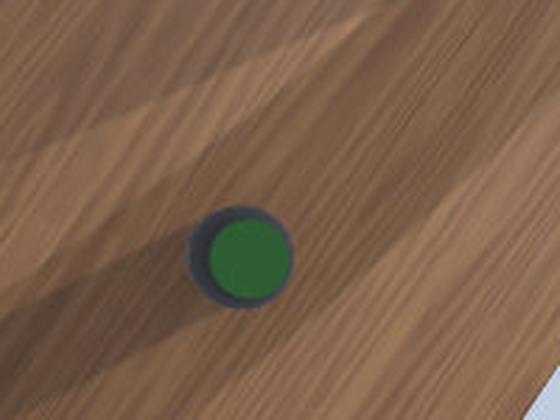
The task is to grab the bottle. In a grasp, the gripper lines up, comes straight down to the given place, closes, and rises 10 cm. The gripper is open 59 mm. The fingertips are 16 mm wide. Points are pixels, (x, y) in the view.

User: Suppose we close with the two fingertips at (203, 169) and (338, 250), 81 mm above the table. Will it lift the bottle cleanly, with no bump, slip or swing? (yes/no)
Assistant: no
